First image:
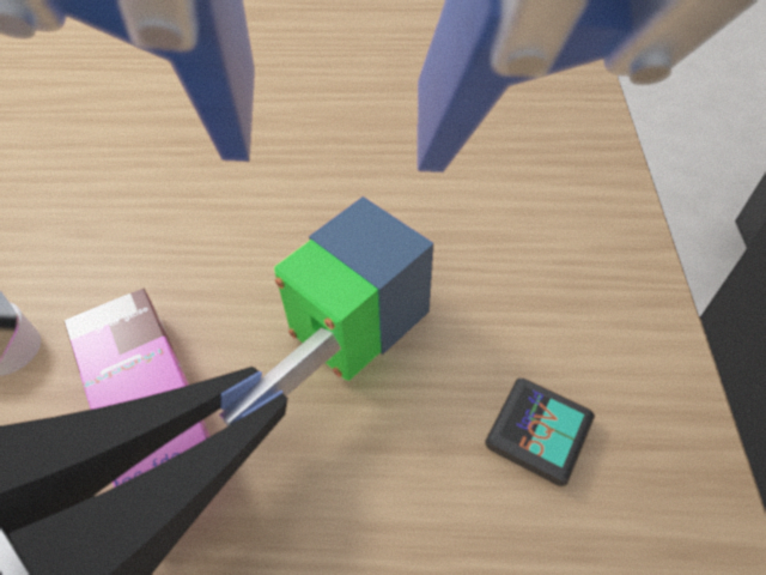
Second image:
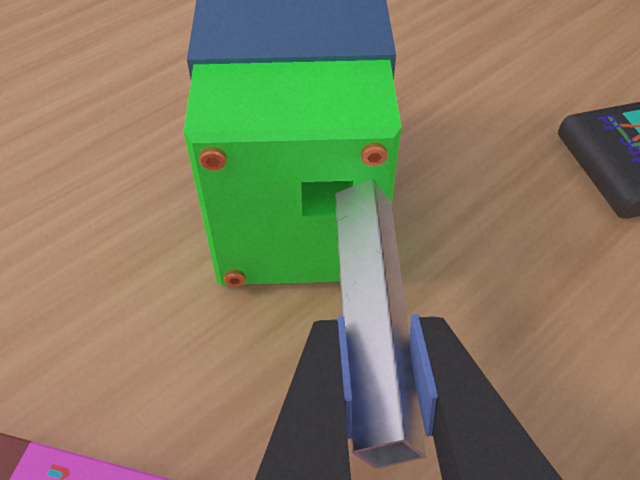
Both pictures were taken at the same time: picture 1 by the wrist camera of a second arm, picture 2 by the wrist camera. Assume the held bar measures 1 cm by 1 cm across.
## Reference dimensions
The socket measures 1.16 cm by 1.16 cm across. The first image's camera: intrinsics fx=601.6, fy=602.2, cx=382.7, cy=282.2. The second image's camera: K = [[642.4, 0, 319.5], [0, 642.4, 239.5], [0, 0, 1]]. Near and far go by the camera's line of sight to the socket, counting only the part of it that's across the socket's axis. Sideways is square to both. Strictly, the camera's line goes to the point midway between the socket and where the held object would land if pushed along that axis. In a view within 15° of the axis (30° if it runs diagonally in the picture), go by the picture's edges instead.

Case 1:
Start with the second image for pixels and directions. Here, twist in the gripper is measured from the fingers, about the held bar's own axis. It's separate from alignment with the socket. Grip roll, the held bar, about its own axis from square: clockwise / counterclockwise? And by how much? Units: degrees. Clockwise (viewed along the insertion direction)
29 degrees counterclockwise

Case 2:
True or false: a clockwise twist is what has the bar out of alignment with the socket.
False

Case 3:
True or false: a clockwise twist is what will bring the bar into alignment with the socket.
True

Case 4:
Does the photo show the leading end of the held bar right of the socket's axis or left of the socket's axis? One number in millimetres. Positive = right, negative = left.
8.2

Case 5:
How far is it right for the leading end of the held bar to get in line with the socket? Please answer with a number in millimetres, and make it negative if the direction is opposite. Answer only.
-8.2

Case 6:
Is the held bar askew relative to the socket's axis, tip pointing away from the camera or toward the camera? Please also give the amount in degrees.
0 degrees

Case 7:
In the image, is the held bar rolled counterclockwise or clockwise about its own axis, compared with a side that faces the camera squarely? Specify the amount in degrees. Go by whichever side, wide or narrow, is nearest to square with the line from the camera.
22 degrees counterclockwise

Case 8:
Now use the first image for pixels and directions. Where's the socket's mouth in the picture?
(319, 328)

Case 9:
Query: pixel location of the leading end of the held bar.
(331, 338)

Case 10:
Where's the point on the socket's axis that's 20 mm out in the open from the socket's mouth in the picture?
(286, 355)

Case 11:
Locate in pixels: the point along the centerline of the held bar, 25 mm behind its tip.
(290, 373)

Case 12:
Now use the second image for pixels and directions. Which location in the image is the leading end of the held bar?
(363, 199)

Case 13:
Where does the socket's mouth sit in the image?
(327, 199)

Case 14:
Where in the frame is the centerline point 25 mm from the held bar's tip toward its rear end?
(372, 289)

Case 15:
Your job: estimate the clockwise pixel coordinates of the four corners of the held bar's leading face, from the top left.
(333, 194), (373, 178), (392, 204), (353, 219)

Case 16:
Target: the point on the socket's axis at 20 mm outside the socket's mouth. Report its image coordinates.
(330, 269)

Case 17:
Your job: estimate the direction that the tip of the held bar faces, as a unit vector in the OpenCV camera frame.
[-0.03, -0.78, 0.63]

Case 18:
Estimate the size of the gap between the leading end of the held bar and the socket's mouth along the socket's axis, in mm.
0.2

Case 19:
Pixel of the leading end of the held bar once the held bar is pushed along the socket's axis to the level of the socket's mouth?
(363, 198)

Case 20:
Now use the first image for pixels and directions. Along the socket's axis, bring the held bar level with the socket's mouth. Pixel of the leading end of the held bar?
(331, 338)
